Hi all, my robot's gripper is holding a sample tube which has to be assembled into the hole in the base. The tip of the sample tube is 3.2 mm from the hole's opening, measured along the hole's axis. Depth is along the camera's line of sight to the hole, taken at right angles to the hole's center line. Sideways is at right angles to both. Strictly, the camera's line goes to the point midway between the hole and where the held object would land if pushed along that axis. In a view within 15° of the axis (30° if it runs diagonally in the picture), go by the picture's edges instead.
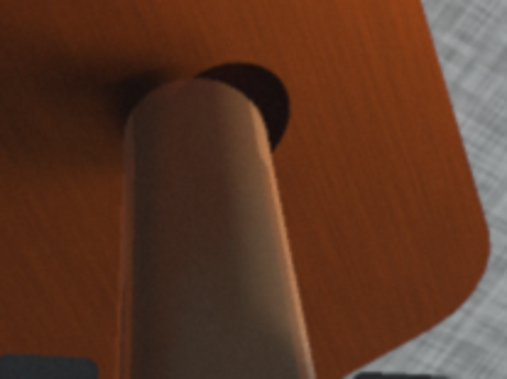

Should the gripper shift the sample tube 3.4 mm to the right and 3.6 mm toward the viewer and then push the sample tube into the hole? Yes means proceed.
No. That move goes the wrong way. Tilt the sample tube's tail end 13° to the right and 11° away from the viewer, pivoting on its leading end. Shift the sample tube 3.4 mm to the right and 3.6 mm away from the viewer. Then push it straight in.

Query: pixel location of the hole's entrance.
(225, 123)

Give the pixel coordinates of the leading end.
(194, 135)

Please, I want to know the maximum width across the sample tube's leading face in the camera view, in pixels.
126

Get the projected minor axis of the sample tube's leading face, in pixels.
110

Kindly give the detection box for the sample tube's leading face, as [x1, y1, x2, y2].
[131, 79, 257, 189]

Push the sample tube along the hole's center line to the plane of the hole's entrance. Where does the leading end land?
(184, 115)
